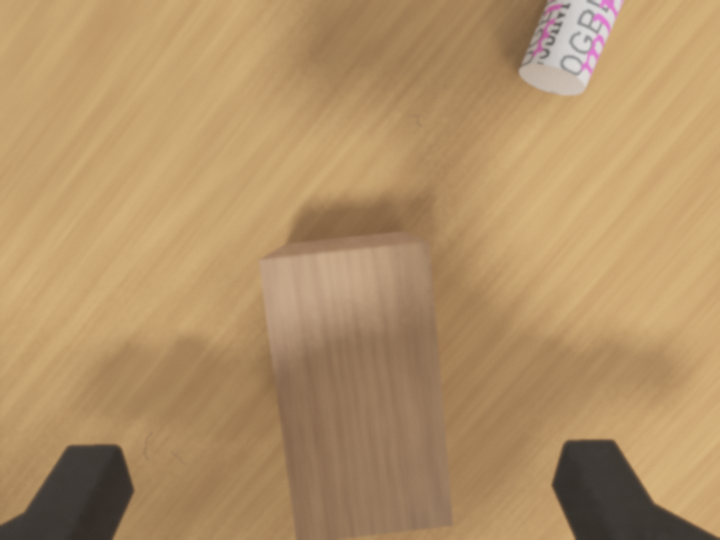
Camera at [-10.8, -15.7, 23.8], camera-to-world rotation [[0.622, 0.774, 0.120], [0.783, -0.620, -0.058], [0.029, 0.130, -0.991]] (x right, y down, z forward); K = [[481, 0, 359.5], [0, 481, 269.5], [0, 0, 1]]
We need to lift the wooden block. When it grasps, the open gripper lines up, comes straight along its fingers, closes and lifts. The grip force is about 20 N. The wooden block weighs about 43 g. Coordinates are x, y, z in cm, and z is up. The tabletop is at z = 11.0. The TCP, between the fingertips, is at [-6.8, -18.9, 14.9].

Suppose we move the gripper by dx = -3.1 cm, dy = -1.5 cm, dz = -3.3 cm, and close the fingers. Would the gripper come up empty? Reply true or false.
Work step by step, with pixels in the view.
Open fingertips: [60, 346] and [388, 345]
Their height above the table: 0.6 cm
Way in: a finger hits the wooden block at [408, 479].
Answer: true

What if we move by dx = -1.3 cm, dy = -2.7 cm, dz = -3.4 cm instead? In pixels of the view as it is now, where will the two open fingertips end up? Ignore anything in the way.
[78, 425] and [394, 422]

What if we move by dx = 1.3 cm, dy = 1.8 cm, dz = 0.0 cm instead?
[244, 462] and [665, 458]

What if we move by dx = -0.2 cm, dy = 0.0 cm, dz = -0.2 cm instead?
[124, 455] and [545, 450]
